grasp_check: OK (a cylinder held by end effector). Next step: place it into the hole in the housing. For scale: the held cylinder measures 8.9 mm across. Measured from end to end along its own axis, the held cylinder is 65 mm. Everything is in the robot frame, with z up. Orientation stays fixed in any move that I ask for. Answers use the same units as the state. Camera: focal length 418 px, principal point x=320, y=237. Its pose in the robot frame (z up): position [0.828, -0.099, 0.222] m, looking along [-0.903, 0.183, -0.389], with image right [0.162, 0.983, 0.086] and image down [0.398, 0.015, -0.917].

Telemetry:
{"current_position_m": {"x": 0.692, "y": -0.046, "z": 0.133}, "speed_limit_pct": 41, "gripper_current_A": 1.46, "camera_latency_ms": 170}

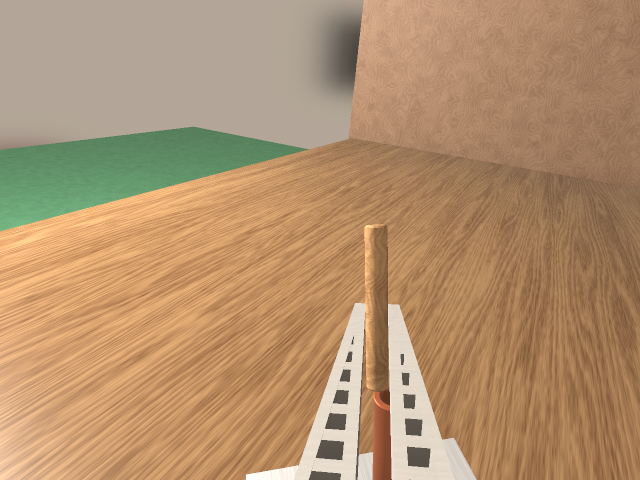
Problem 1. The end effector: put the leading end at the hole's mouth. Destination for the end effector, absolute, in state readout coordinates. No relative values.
{"x": 0.688, "y": -0.037, "z": 0.124}

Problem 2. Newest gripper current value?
1.46 A
